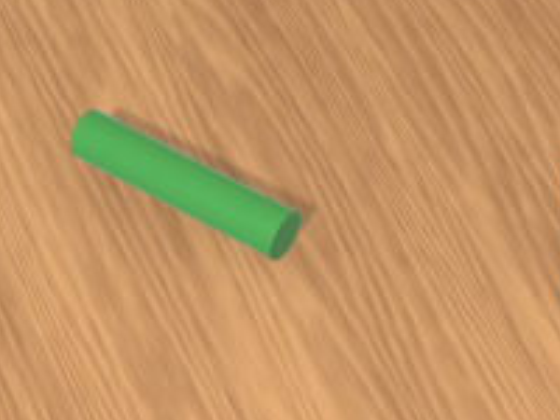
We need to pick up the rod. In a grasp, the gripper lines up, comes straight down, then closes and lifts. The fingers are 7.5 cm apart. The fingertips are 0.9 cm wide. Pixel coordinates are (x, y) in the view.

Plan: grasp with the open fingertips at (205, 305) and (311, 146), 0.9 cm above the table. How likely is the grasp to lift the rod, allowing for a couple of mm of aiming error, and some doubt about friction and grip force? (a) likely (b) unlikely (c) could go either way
a
